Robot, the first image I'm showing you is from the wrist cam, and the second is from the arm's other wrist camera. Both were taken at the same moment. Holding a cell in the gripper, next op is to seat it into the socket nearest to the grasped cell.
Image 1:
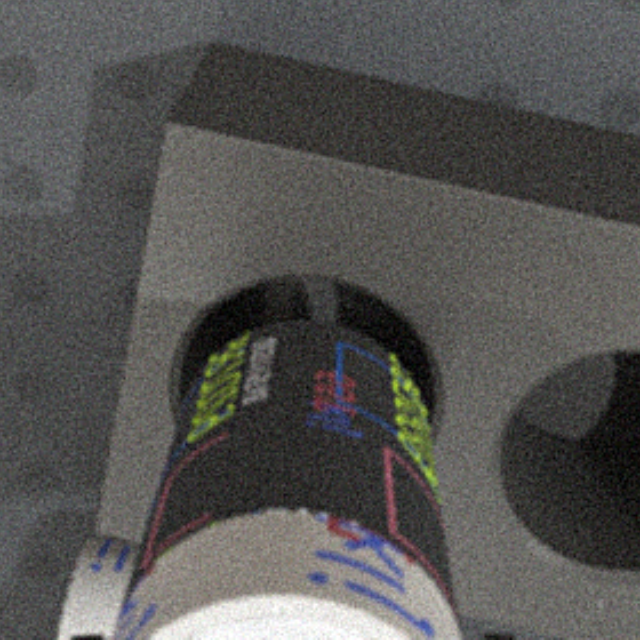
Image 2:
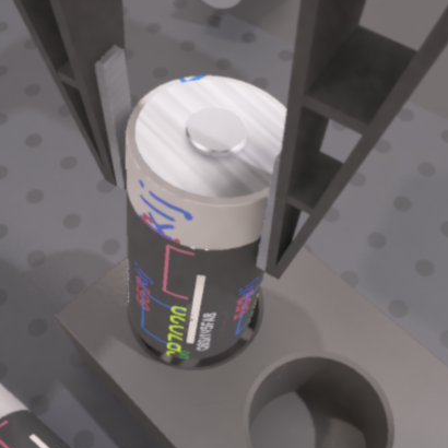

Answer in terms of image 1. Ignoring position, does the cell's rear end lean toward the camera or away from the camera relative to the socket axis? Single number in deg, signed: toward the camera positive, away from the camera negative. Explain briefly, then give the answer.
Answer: If it were straight, the cell would be seen about 35° from end-on
It's seen about 25° from end-on
Its rear end leans 35 - 25 = 10° toward the camera, so its tip points away from the camera
=> 10
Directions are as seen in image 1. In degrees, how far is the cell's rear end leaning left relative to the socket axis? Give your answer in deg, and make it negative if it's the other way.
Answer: -2
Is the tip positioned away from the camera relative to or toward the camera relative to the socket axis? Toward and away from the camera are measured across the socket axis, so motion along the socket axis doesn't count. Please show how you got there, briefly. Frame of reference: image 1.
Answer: Image 1: tip at (303, 438), socket at (305, 398)
Image 2: tip at (190, 302), socket at (195, 304)
Let g be the gap along the axis, d the offset away from image 1's camera, and s the offset to the right in image 1
s ≈ 0.5 mm
In image 1 it looks 4.0 mm out along the axis: 0.54 g + 0.84 d = 4.0
In image 2 it looks 0.6 mm out along the axis: 0.41 g - 0.57 d - 0.71 s = 0.6
Solving: g = 4.7 mm, d = 1.7 mm
=> Away
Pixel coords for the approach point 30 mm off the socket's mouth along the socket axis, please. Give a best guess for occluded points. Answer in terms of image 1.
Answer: (271, 595)
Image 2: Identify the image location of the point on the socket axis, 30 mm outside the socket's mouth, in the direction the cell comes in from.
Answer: (185, 235)
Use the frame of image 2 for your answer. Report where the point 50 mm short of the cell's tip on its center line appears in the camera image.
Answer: (215, 134)
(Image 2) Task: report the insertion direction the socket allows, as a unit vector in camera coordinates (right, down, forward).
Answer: [0.03, 0.48, 0.88]
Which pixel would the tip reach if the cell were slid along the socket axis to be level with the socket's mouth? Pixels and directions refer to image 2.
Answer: (191, 311)
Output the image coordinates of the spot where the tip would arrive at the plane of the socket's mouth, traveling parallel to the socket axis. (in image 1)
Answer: (307, 413)
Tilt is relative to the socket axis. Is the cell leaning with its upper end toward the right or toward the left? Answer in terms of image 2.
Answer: Its upper end is leaning toward the right.
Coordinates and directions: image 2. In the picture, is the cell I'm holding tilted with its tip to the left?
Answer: Yes
